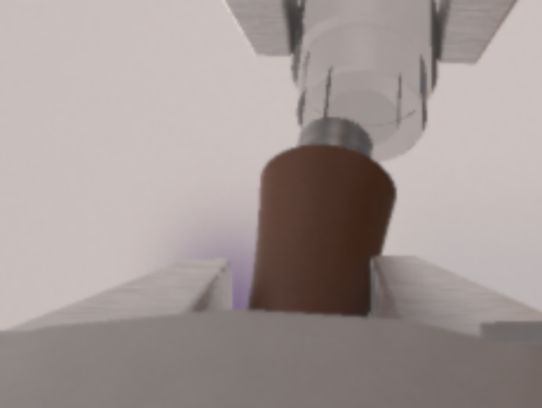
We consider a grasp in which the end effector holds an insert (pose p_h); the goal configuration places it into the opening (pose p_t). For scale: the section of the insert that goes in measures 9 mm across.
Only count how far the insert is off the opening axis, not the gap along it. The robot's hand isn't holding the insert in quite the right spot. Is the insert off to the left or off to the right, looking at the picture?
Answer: It's off to the left.
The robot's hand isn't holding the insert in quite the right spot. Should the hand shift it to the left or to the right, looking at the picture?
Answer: It should shift it to the right.
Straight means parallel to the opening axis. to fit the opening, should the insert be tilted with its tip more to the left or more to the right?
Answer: left
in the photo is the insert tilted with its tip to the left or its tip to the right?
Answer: right
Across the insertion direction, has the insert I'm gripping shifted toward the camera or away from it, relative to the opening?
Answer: It has shifted toward the camera.
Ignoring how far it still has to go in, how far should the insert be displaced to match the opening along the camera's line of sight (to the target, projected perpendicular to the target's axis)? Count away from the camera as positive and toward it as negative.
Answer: +1.6 mm
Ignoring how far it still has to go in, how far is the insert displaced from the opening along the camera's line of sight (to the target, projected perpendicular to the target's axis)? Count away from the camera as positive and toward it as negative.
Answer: -1.6 mm
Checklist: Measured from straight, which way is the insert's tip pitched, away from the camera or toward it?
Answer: The tip is pitched 6.7° toward the camera.
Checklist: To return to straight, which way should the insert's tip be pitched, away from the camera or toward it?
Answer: The tip should be pitched 6.7° away from the camera.
